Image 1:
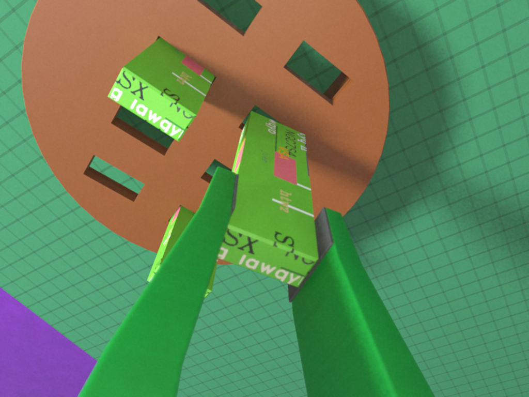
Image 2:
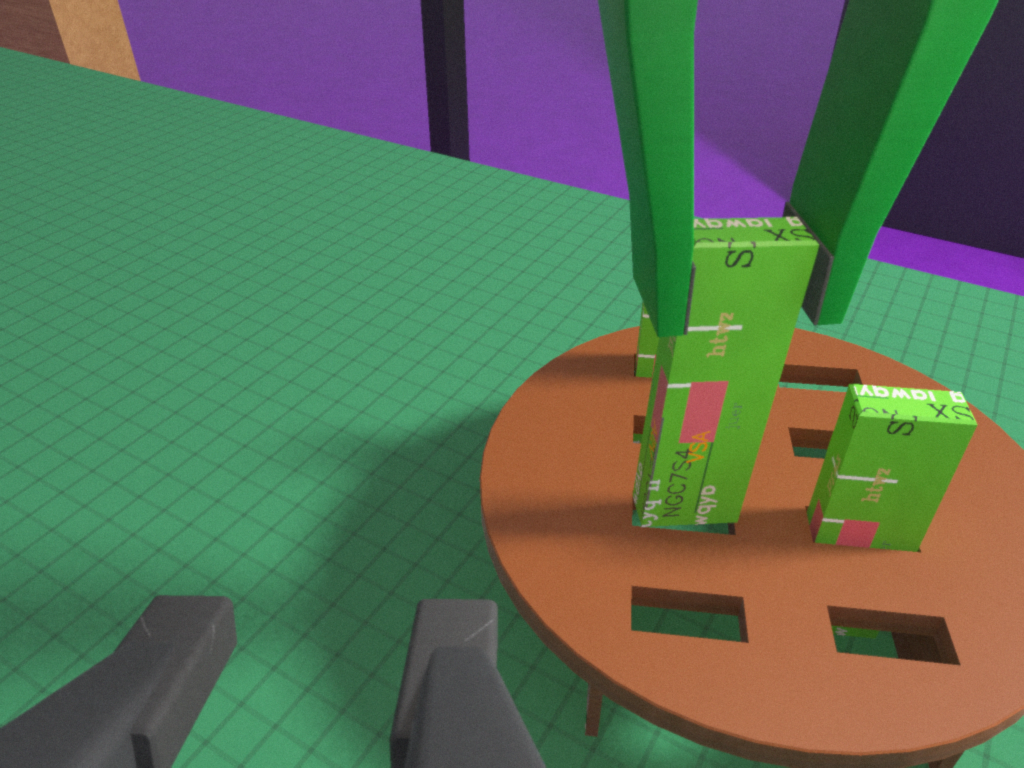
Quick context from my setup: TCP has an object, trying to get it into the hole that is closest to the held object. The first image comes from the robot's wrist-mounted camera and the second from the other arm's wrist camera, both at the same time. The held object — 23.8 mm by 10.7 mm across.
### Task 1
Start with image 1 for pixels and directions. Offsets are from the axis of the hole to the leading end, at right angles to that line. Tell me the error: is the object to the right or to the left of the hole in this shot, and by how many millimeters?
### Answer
To the right, 0.7 millimeters
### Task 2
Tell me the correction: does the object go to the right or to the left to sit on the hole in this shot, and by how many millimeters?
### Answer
To the left, 0.7 millimeters
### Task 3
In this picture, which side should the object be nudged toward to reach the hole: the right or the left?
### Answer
It should be nudged toward the left.
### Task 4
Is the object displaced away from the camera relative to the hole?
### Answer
No
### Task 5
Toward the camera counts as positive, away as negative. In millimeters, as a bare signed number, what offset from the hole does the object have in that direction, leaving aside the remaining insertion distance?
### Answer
0.9
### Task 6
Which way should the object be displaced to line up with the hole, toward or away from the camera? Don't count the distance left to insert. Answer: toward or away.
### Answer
away
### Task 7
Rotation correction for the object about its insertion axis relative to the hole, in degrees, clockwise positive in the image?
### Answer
+12
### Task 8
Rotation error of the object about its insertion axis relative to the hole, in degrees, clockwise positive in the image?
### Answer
-12
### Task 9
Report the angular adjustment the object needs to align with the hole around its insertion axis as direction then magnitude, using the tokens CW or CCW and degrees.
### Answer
CW 12
